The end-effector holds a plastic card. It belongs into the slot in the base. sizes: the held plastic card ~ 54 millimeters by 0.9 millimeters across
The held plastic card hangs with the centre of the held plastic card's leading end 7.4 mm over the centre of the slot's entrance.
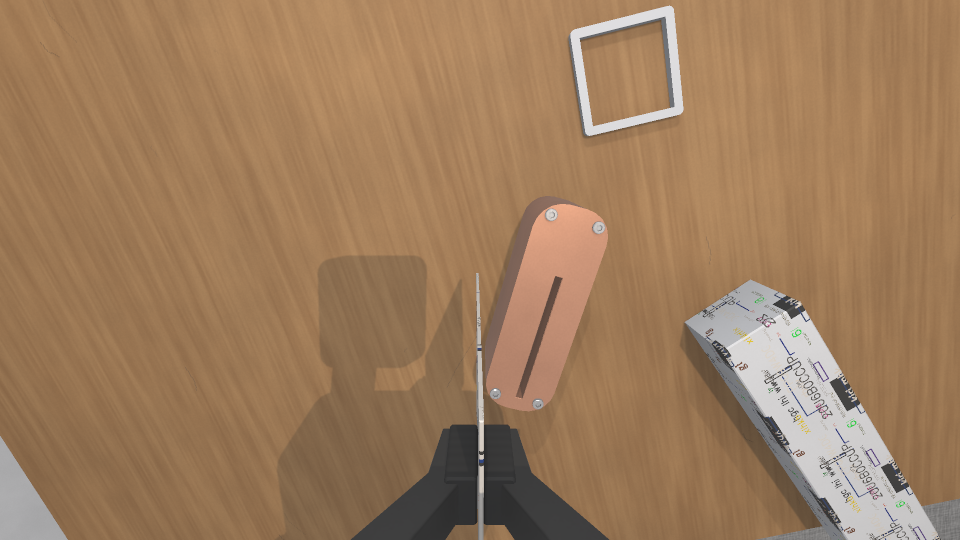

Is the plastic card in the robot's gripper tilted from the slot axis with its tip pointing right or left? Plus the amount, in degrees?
0 deg

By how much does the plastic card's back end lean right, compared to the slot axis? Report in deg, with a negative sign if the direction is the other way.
0

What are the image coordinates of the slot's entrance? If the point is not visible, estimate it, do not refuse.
(538, 340)

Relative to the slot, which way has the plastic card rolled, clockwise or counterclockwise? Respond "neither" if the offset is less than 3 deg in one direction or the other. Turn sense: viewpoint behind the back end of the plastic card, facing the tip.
Counterclockwise

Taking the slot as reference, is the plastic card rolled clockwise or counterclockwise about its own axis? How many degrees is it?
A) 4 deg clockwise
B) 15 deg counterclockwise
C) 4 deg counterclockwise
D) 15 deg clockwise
B

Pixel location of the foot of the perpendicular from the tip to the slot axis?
(540, 347)

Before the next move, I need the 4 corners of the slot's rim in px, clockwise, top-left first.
(555, 276), (562, 278), (522, 398), (515, 397)

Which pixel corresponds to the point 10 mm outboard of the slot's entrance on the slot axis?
(541, 350)

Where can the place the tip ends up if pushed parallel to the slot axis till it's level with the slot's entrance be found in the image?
(477, 330)

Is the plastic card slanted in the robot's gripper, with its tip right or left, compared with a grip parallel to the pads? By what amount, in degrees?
Left, 1 deg

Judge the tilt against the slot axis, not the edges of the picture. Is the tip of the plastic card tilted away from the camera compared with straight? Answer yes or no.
no

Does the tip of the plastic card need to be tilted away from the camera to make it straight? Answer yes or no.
yes

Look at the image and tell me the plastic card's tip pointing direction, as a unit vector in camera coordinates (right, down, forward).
[-0.01, -0.30, 0.95]

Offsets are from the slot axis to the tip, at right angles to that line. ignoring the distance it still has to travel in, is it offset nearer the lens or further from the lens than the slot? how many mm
nearer the lens, 8.4 mm
